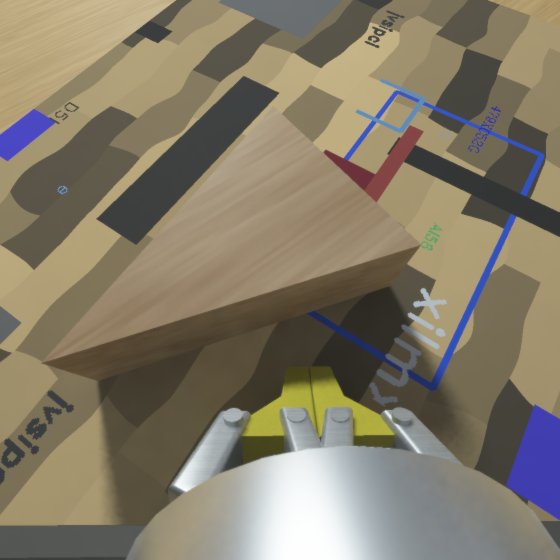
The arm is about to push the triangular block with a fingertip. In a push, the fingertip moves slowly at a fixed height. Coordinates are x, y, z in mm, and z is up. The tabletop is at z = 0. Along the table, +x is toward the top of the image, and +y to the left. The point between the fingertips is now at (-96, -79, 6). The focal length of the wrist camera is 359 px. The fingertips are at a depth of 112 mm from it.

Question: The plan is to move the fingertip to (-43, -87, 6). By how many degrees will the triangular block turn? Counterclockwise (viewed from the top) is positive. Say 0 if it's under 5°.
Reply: 21
